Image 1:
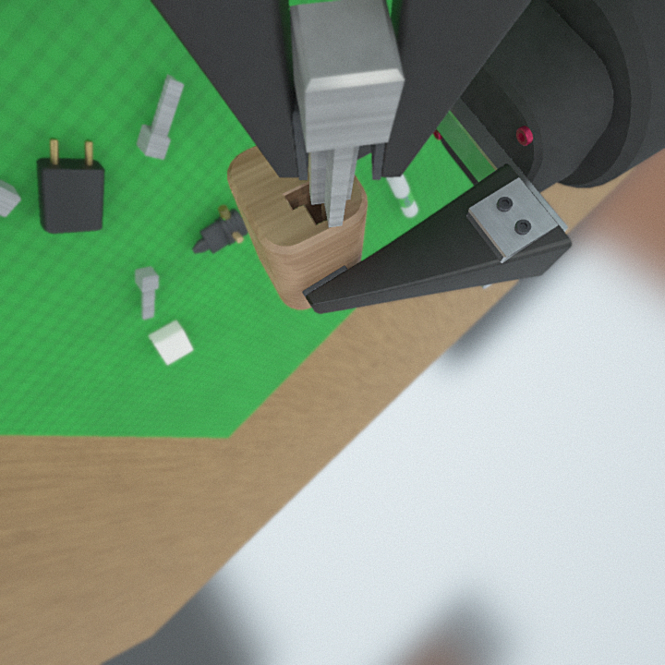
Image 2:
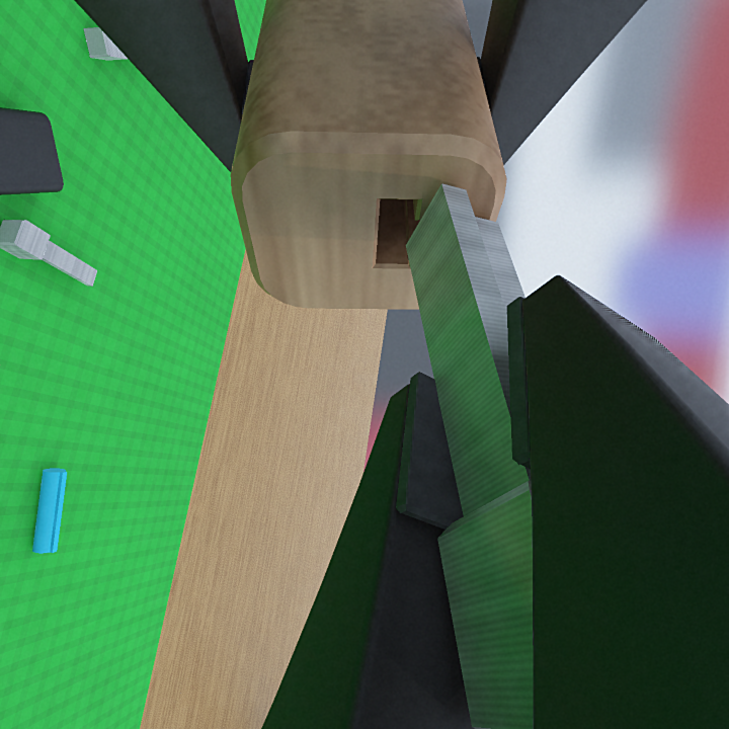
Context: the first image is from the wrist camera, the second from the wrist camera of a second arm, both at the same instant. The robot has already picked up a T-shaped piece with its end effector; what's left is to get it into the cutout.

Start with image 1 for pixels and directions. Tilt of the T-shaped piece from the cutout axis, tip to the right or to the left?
left
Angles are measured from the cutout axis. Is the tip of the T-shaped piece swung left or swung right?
It's swung left.
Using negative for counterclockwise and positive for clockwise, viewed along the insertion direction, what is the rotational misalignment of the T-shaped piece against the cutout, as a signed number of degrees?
+19°
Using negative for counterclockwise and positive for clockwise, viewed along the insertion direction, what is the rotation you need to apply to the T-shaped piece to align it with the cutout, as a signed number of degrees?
-19°
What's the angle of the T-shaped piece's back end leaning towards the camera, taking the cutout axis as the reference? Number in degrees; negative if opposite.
5
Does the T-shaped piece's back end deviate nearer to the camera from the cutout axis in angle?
yes
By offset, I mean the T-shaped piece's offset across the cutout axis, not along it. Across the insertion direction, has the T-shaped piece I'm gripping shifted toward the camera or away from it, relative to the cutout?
It has shifted toward the camera.
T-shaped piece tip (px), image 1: [332, 208]
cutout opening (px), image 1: [314, 202]
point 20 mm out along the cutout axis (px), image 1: [308, 149]
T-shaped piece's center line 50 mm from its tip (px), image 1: [346, 38]
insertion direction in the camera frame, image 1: [0.01, 0.26, 0.96]
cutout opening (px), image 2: [420, 236]
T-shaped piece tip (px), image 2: [457, 224]
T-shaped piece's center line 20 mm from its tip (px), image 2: [498, 361]
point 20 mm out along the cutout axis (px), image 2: [433, 370]
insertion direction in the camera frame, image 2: [-0.01, -0.85, 0.52]
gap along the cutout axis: 1 mm
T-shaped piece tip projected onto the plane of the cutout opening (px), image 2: [456, 219]
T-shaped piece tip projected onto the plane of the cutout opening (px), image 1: [332, 210]
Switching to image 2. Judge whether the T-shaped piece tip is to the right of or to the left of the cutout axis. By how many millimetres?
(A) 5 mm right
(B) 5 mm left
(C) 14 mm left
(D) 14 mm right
A
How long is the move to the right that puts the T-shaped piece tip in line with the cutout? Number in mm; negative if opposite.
-5
